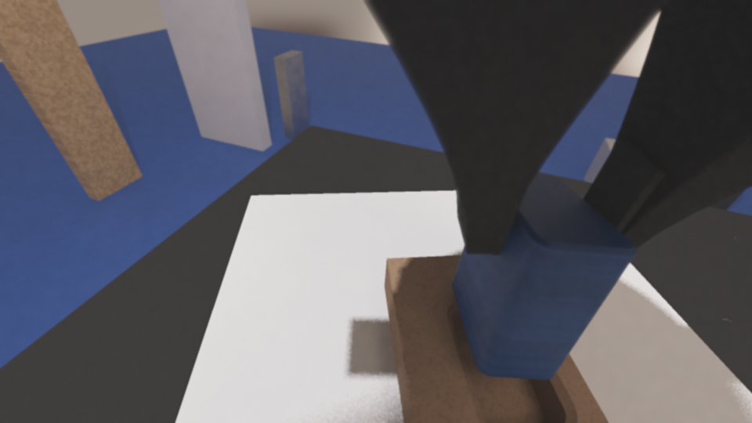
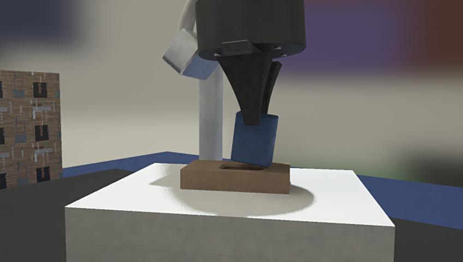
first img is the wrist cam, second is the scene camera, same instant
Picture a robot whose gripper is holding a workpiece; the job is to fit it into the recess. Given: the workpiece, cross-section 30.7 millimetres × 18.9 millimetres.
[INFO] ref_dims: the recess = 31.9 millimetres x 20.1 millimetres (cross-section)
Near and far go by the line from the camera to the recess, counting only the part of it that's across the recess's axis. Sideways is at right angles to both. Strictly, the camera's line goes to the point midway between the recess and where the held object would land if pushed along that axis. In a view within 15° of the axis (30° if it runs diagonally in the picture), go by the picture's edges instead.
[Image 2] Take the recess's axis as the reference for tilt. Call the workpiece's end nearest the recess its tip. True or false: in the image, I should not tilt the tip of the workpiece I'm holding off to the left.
True

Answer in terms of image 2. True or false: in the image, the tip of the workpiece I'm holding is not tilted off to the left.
False

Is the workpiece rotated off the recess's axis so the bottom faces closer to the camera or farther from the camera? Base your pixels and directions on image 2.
farther

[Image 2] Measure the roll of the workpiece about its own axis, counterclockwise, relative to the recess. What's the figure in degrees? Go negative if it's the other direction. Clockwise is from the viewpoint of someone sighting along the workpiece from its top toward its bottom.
-6
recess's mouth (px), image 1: (504, 357)
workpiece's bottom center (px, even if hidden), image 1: (495, 324)
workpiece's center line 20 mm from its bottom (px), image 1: (521, 267)
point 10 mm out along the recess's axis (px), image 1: (516, 336)
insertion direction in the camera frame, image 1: [-0.04, 0.78, 0.63]
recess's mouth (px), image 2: (242, 166)
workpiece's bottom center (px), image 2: (251, 161)
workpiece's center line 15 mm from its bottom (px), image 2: (253, 142)
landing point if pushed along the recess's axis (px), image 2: (251, 167)
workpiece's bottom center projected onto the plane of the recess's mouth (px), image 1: (491, 333)

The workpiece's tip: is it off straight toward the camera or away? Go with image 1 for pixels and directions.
Toward, by 8°.
